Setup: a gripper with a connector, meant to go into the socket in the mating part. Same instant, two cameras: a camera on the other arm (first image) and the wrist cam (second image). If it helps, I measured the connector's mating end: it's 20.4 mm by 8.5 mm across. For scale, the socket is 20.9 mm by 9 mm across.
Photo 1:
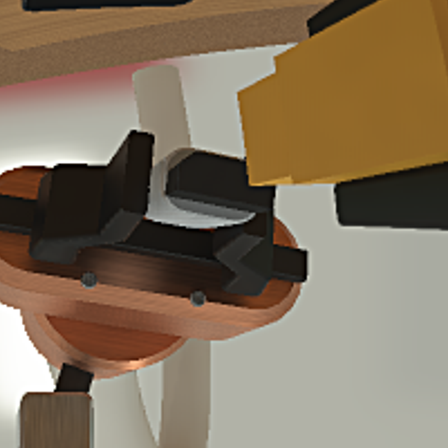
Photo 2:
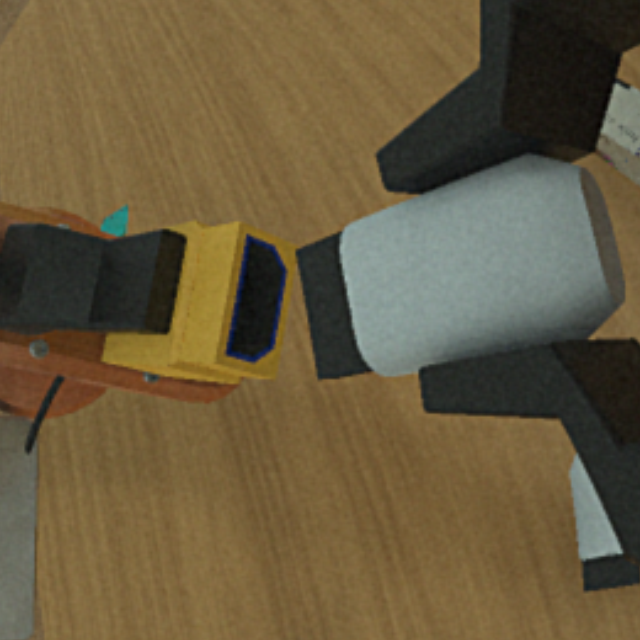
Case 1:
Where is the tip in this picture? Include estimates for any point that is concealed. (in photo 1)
[229, 178]

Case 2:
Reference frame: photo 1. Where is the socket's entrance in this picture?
[309, 138]

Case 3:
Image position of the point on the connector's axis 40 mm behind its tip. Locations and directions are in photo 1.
[180, 197]

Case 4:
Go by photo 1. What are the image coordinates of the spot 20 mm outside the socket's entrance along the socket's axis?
[246, 158]

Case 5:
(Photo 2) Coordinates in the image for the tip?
[323, 314]

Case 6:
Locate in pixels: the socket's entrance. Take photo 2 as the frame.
[259, 301]

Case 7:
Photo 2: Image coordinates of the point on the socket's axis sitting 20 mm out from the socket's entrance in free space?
[336, 298]

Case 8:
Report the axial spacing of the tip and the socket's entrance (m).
0.021 m

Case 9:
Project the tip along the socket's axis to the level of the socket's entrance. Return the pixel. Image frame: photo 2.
[240, 315]

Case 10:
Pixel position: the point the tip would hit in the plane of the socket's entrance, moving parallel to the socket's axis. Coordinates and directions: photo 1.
[294, 160]

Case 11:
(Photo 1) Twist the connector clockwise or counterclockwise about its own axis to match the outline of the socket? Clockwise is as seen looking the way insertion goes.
clockwise

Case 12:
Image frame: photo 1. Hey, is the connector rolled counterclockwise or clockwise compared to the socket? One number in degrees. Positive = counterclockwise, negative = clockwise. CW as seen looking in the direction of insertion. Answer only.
14.8

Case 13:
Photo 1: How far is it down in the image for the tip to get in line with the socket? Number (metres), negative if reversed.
-0.003

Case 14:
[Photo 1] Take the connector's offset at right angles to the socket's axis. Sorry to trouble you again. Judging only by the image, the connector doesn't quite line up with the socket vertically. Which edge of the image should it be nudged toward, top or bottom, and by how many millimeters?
Top, 3 mm

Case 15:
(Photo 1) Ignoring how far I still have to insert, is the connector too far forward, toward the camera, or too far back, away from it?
It's too far forward.

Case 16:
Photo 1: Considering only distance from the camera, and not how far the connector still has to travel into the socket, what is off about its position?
It is too close to the camera

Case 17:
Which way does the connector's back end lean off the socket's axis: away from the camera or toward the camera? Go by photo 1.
away

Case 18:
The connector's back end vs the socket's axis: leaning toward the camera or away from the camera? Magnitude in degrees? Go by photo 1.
away, 12.8 deg

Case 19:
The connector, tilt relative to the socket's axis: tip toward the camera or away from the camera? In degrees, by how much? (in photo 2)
toward, 4.4 deg

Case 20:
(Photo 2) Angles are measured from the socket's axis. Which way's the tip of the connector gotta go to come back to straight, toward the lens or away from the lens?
Away
